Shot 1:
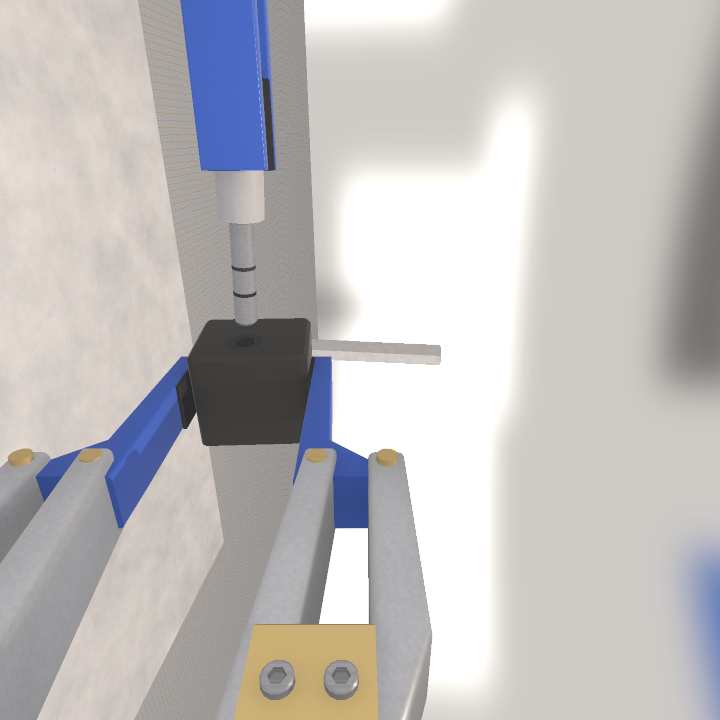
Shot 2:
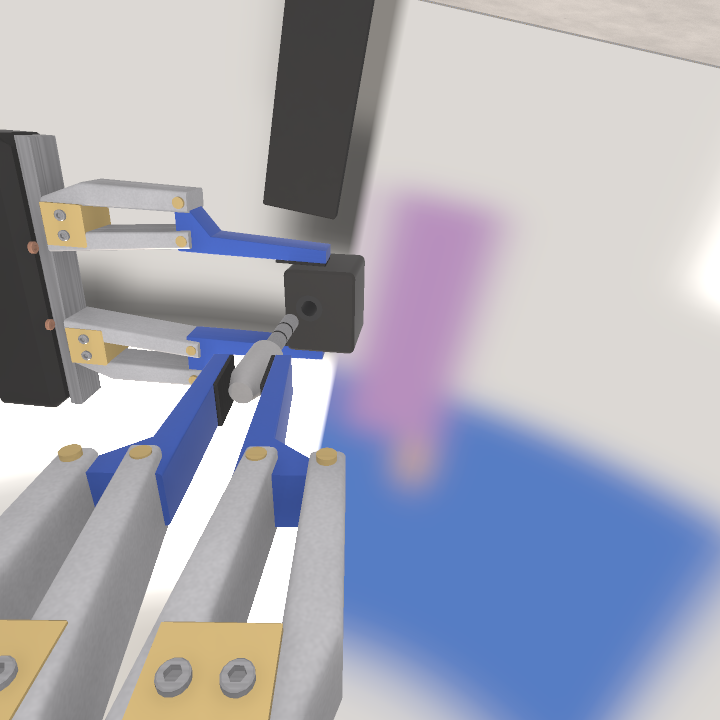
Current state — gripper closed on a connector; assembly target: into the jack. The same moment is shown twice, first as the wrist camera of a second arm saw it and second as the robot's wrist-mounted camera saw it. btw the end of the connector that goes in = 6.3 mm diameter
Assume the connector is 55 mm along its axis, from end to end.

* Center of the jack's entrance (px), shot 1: (244, 342)
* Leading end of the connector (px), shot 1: (246, 322)
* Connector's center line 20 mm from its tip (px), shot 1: (243, 255)
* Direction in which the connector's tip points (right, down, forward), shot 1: [-0.07, 0.86, 0.51]
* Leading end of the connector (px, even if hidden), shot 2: (291, 320)
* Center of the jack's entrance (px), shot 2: (309, 308)
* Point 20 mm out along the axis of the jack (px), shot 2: (297, 325)
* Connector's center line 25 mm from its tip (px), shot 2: (271, 348)
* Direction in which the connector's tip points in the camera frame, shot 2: [0.17, -0.48, 0.86]
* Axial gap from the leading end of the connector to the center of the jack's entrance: 9 mm
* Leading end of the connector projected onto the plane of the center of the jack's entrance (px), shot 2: (297, 312)
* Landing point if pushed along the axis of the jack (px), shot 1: (249, 349)
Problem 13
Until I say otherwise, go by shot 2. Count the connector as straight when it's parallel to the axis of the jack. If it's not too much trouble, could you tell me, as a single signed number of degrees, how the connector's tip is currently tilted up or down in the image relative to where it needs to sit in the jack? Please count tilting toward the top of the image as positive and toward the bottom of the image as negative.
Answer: +4°
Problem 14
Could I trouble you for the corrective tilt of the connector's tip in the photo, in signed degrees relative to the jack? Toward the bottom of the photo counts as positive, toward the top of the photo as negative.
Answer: +4°
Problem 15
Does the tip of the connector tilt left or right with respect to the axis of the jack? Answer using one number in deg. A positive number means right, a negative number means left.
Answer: 2
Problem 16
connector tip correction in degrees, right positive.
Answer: -2
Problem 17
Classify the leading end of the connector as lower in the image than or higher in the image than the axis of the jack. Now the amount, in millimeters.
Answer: 2 mm lower
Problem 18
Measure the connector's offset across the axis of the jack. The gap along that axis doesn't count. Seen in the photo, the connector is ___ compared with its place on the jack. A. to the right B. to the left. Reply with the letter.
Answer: B
